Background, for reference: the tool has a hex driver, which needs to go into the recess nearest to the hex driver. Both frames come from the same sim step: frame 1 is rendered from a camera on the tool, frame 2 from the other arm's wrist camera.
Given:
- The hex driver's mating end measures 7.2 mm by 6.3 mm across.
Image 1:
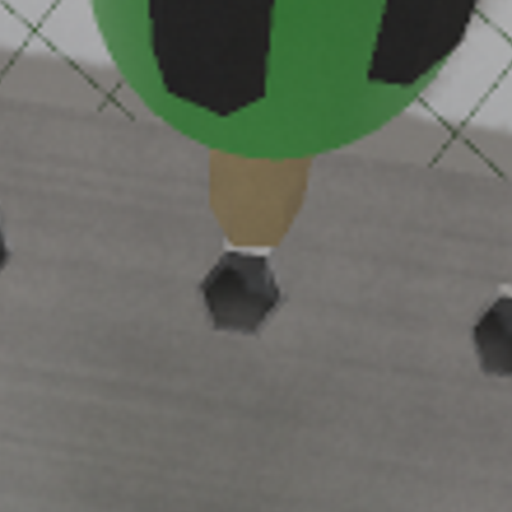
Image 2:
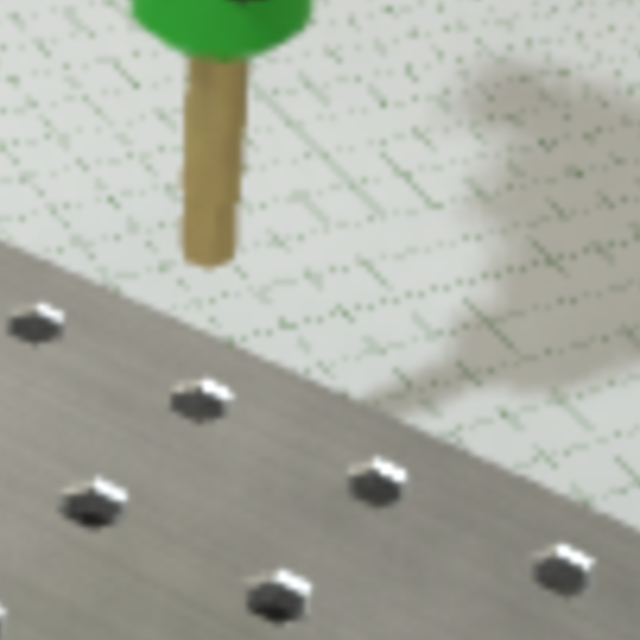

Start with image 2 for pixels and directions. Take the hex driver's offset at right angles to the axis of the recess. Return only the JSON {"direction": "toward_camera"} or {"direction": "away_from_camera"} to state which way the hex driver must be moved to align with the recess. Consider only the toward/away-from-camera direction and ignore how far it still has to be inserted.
{"direction": "away_from_camera"}

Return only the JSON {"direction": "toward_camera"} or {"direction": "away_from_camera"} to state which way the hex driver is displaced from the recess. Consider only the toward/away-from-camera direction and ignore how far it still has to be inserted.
{"direction": "toward_camera"}

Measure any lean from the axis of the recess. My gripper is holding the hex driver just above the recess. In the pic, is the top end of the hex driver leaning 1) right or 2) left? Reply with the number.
2

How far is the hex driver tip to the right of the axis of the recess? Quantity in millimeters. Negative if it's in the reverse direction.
-1.5

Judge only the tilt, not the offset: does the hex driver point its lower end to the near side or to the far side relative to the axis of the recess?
Far side

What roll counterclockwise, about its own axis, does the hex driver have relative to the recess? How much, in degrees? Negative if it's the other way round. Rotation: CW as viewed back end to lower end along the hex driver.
9

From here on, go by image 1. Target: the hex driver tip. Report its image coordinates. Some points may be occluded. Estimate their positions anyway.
(256, 205)

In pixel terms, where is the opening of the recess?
(241, 287)

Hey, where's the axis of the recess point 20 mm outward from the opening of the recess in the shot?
(259, 191)

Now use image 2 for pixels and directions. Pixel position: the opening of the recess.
(201, 400)

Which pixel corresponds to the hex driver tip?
(207, 254)

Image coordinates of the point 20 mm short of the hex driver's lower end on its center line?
(215, 117)

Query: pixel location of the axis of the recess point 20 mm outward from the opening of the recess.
(217, 276)

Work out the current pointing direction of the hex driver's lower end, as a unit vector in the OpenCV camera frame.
[0.04, 0.78, 0.63]

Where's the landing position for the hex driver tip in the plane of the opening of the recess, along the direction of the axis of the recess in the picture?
(187, 413)

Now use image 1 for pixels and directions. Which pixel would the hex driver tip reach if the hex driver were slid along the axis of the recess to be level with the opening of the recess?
(234, 323)

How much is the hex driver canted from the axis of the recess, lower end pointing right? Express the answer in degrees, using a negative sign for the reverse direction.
2

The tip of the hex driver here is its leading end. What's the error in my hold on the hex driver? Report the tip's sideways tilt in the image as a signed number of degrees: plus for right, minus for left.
2°
